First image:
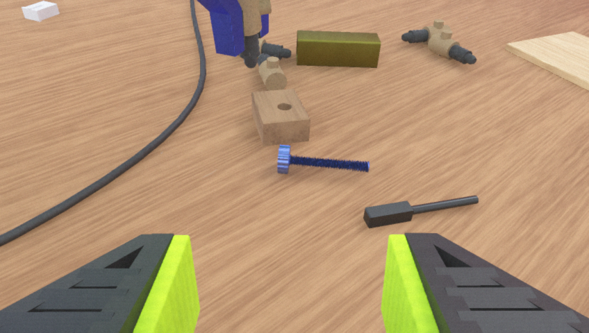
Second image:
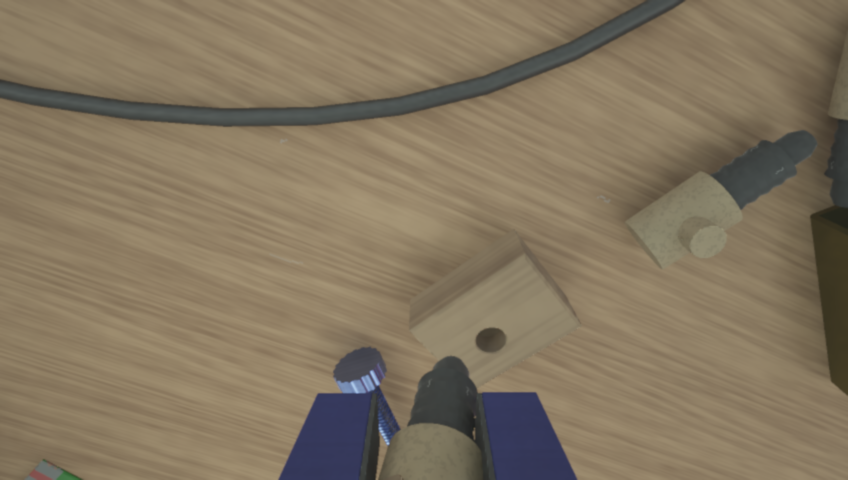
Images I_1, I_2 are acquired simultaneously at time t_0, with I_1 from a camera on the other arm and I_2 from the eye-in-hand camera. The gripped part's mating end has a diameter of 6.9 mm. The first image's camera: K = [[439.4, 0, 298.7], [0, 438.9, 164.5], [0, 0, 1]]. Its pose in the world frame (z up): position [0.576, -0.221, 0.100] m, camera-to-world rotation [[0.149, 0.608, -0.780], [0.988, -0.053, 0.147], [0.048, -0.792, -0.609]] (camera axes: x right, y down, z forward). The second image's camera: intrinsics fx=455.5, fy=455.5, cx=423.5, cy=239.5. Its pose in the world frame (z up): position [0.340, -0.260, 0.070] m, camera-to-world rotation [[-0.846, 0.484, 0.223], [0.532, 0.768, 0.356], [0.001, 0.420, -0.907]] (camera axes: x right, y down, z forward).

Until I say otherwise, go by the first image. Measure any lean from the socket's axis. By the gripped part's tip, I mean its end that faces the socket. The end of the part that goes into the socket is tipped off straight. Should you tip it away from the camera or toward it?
toward
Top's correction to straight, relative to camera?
8.9° away from the camera.
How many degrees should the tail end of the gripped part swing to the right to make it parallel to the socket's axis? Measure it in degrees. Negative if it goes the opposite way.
4.6
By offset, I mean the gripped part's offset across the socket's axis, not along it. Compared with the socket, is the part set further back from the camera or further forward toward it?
Further forward
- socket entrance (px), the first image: (284, 106)
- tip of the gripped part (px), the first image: (251, 65)
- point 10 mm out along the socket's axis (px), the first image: (285, 90)
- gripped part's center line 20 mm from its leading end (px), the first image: (246, 30)
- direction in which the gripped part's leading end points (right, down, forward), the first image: [0.02, 0.69, 0.73]
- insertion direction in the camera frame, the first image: [-0.05, 0.79, 0.61]
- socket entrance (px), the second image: (491, 340)
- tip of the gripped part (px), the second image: (452, 365)
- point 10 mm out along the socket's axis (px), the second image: (497, 367)
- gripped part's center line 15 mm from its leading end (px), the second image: (441, 428)
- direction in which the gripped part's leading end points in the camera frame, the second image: [0.17, -0.41, 0.89]
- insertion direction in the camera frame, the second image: [0.00, -0.42, 0.91]
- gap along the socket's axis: 26.0 mm
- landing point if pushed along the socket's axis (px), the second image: (446, 292)
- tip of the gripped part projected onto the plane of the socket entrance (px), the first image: (252, 109)
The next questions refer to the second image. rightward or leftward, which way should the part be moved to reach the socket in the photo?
rightward
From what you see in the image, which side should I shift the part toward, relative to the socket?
The right
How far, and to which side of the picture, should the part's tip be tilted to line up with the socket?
9.9° to the left
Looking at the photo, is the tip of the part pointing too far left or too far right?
It's pointing too far right.
